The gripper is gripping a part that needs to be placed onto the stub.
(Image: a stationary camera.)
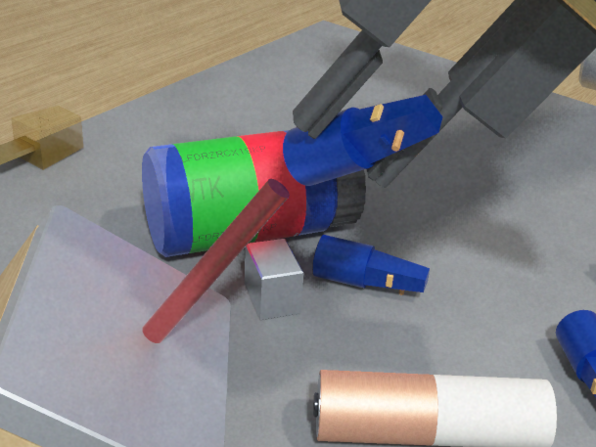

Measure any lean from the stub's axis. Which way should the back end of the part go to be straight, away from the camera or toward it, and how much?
Away from the camera, 20.6 degrees.
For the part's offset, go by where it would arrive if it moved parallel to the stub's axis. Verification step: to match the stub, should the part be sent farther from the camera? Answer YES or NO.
NO
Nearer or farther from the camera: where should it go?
nearer
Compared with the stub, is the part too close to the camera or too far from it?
Too far
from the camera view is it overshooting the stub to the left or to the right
to the left
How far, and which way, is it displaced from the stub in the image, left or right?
0.8 mm left
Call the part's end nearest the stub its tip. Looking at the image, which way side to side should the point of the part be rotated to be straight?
Right
